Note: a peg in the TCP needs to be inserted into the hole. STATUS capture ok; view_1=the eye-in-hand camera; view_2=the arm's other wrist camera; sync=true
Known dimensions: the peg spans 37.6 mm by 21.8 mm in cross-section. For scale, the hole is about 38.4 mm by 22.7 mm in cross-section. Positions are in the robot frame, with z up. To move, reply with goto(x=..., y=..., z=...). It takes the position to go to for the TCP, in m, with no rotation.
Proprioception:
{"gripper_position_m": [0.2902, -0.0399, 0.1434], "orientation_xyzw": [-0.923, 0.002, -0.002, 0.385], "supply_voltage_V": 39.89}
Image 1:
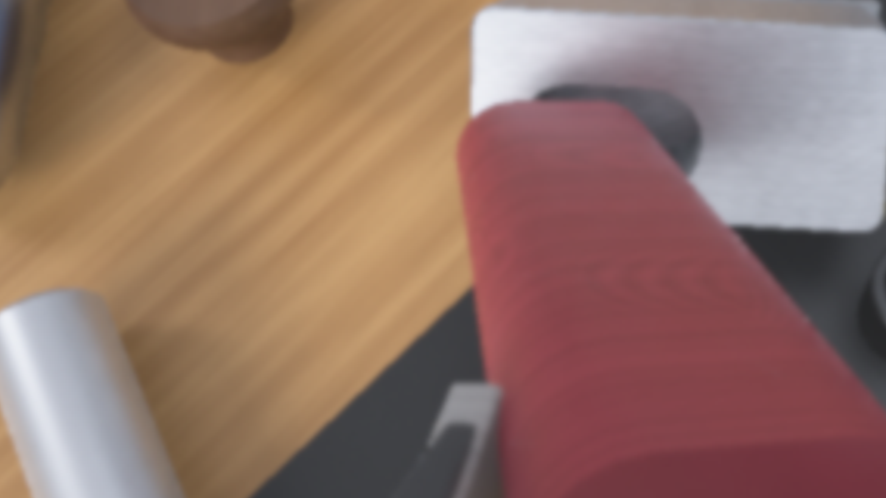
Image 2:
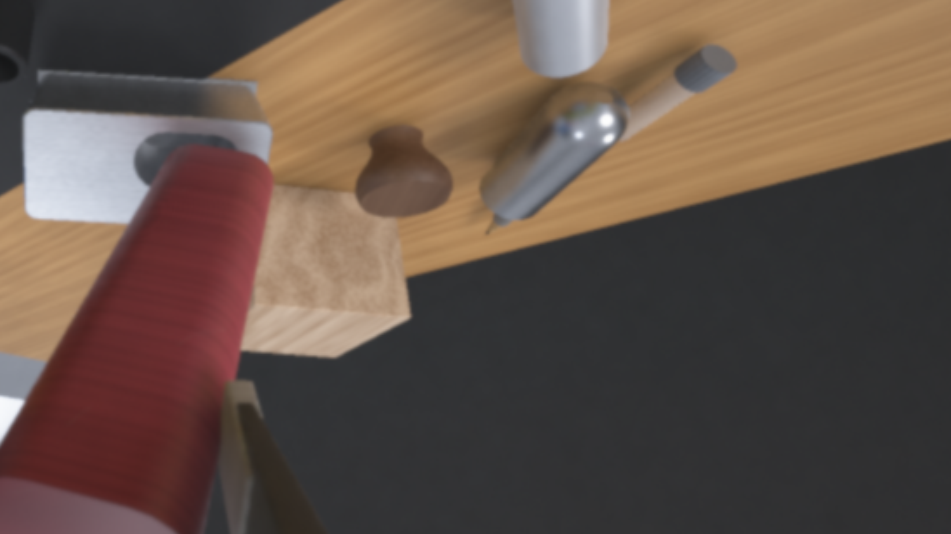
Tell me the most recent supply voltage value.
39.89 V

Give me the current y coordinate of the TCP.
-0.0399 m

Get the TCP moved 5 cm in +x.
goto(x=0.3402, y=-0.0399, z=0.1434)
